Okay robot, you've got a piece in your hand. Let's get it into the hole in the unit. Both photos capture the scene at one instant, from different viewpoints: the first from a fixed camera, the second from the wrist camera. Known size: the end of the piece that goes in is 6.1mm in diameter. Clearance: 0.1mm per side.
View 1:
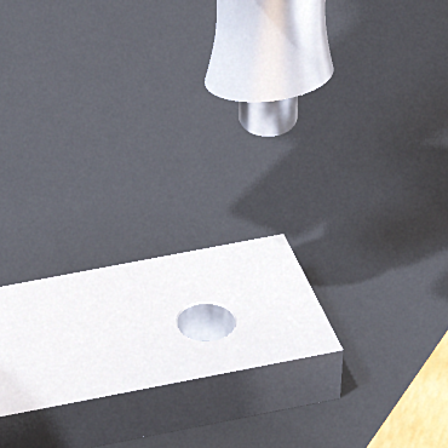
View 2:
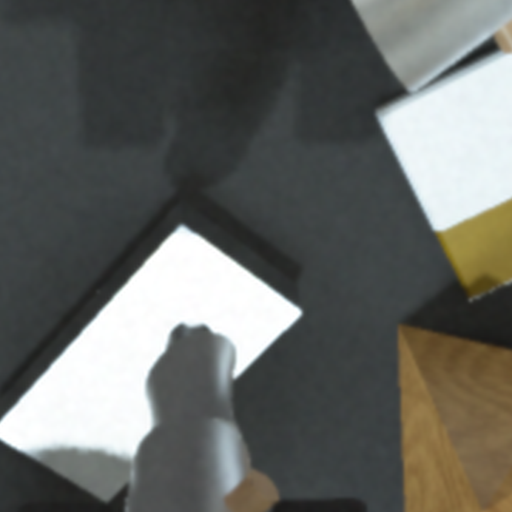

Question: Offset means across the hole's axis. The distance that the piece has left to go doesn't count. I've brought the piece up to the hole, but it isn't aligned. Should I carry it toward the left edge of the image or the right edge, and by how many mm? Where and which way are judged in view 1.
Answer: The left edge, 6.3 mm
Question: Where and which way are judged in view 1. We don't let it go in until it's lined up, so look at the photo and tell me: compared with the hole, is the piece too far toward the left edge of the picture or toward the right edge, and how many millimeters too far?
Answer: Toward the right edge, 6.3 mm
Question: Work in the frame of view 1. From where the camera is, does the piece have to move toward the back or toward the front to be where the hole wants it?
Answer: front
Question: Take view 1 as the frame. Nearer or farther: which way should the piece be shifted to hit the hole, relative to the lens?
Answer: Nearer
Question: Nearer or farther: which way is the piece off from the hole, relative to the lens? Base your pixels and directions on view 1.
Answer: Farther
